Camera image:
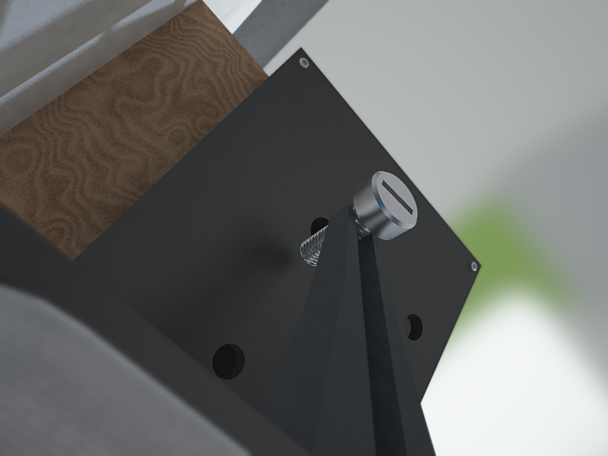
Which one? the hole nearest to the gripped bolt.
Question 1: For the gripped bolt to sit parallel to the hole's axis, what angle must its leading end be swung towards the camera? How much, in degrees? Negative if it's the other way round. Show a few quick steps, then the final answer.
Leading end at (310, 253)
30 mm back along its center line: (372, 214)
If it were straight, that would be at (366, 241)
The difference has a component of 17.0 px away from the camera
At about 2.53 px/mm, that's 17.0 / 2.53 = 6.7 mm
Its tail end leans asin(6.7 / 30) = 13° that way, so its leading end points towards the camera
Final answer: -13

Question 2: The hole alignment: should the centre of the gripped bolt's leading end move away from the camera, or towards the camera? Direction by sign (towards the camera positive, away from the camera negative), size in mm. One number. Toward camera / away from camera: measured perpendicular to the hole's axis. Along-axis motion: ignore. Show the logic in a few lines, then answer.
Leading end at (310, 253), hole at (322, 231)
Gap along the axis ≈ 9.6 mm
Pushed straight in, it lands at (296, 257)
Its miss has a component of 32.0 px towards the camera
Scale that way ≈ 2.19 px/mm
Offset = 32.0 / 2.19 = 14.6 mm
Final answer: -14.6

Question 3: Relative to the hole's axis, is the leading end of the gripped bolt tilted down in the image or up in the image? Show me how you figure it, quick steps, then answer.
Leading end at (310, 253)
30 mm back along its center line: (372, 214)
If it were straight, that would be at (366, 241)
The difference has a component of 24.9 px up in the image
At about 3.37 px/mm, that's 24.9 / 3.37 = 7.4 mm
Its tail end leans asin(7.4 / 30) = 14° that way, so its leading end points down in the image
Final answer: down

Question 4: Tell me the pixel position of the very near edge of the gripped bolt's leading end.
(300, 255)

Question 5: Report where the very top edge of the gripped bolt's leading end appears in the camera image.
(304, 241)

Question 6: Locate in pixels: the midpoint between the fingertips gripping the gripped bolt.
(353, 223)

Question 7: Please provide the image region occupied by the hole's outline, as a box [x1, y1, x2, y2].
[310, 217, 334, 245]

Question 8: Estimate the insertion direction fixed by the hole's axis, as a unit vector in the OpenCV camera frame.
[-0.52, 0.17, 0.84]

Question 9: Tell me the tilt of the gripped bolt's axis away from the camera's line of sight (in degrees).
48°

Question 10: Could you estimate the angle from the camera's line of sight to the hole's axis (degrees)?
36°
